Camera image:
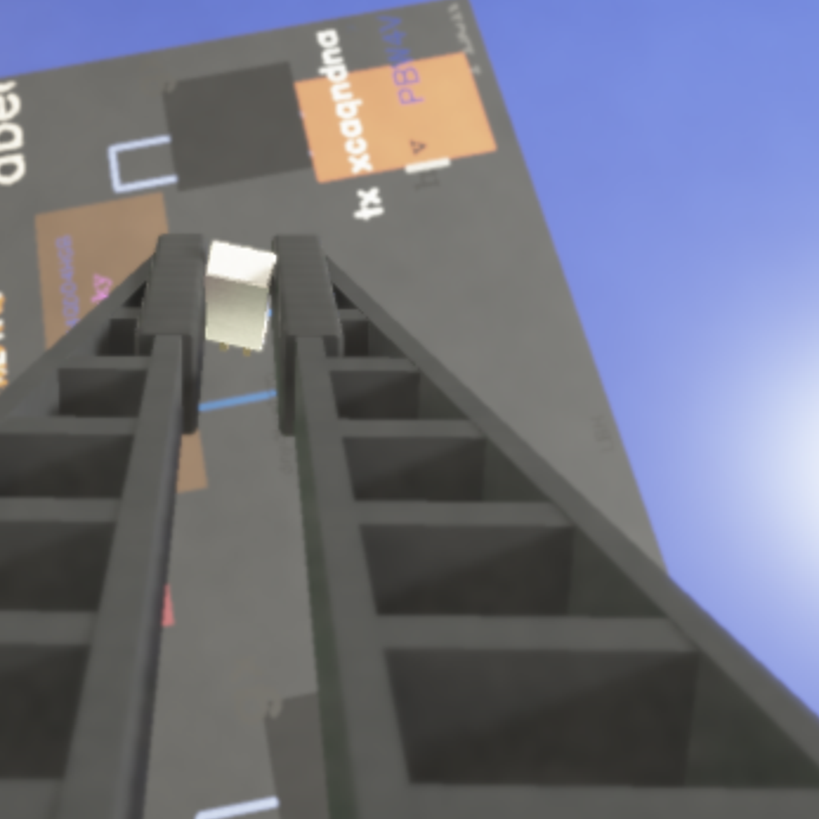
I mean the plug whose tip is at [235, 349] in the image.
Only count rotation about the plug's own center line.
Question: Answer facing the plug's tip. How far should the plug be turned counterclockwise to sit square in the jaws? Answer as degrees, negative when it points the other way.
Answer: -12

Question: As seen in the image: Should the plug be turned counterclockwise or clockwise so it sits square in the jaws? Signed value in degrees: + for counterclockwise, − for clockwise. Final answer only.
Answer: +12
